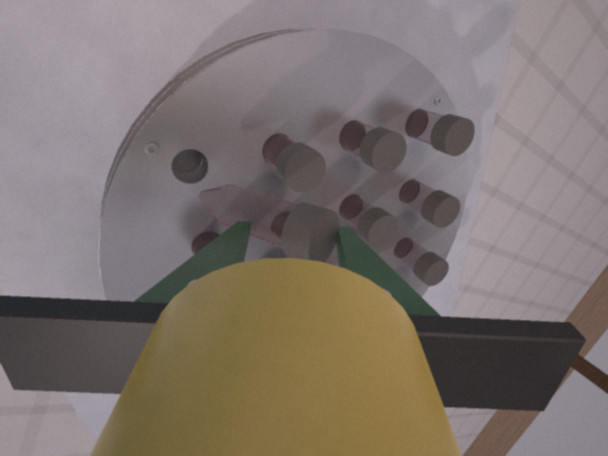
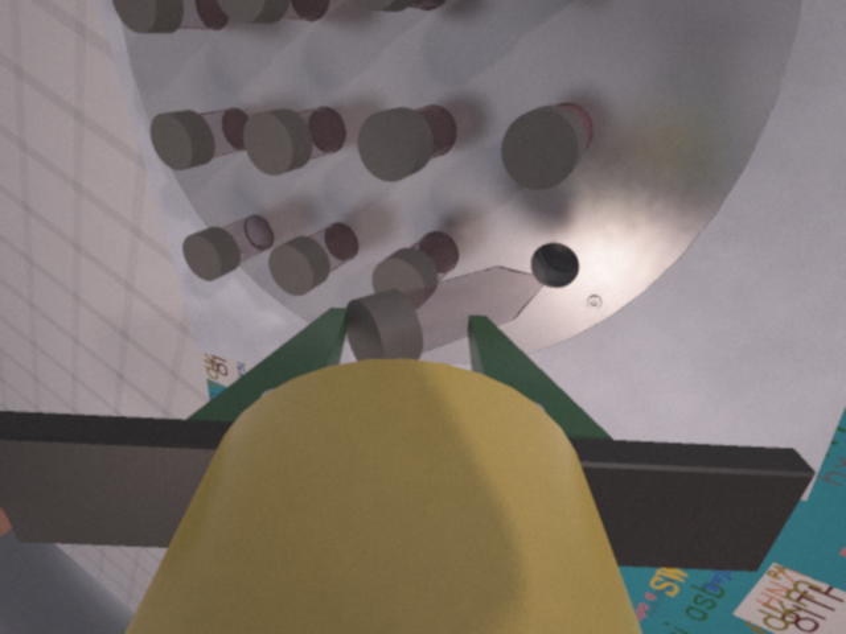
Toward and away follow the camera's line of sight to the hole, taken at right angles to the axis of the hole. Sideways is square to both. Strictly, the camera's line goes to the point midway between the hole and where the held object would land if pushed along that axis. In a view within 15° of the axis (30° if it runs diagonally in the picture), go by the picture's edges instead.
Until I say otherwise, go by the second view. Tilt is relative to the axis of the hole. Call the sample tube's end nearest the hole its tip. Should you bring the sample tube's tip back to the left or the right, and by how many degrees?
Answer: The left, 28°

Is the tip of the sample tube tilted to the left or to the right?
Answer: The tip is tilted to the right.

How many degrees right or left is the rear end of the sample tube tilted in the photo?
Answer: 28° left.

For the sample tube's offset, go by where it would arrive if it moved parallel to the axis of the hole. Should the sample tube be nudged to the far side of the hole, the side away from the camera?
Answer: Yes

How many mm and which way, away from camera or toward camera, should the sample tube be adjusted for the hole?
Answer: 4.0 mm away from the camera.

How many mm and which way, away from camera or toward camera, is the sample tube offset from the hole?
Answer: 4.0 mm toward the camera.
